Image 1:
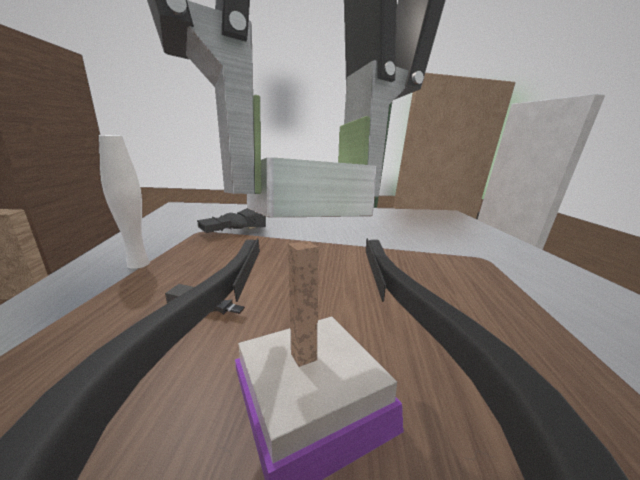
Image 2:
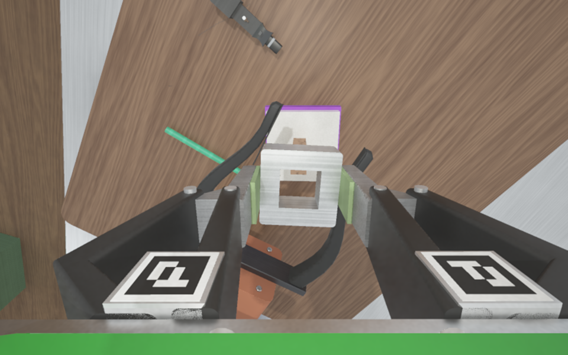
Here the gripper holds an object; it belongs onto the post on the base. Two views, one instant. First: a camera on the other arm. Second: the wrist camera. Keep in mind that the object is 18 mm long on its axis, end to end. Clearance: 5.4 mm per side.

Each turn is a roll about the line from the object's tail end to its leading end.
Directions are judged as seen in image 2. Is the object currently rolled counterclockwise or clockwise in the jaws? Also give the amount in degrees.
3° clockwise
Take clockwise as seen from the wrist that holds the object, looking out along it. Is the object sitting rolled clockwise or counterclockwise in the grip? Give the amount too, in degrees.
3° clockwise
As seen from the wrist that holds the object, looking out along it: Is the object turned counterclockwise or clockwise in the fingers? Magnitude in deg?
3° clockwise
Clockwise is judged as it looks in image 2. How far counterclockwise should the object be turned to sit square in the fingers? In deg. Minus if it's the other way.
3
